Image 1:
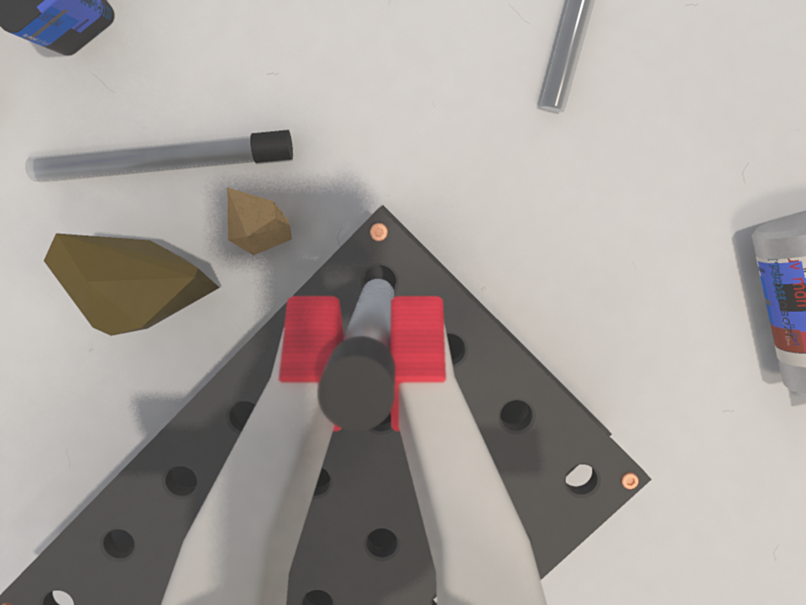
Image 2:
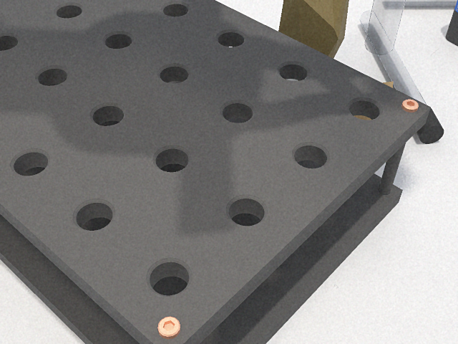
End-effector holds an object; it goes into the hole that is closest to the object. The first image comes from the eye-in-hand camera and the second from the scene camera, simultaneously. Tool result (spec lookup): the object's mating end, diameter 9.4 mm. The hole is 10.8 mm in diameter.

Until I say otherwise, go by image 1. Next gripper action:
It's lined up and straight, so guide it straight in.

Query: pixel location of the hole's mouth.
(379, 281)

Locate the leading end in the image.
(378, 294)

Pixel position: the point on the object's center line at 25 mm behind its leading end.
(374, 308)

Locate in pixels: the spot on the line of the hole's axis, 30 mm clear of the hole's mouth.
(376, 295)

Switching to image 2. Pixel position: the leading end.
(378, 47)

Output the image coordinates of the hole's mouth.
(364, 108)

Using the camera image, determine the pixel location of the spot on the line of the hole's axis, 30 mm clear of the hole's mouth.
(381, 36)

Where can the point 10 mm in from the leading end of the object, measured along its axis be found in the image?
(384, 20)

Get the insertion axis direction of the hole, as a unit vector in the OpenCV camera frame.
[-0.01, 0.69, 0.72]

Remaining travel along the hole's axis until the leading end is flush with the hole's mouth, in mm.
26.1 mm

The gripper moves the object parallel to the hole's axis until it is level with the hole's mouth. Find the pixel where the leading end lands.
(364, 109)

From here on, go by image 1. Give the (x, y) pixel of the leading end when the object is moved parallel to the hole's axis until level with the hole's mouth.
(380, 283)
